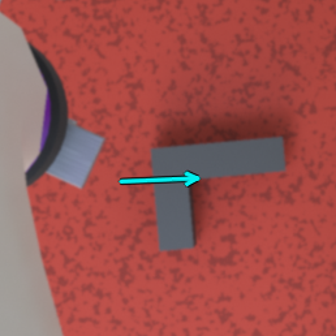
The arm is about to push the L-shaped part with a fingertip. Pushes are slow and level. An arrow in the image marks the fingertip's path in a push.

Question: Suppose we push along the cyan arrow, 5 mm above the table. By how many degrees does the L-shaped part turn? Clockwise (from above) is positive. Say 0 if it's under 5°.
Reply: 0
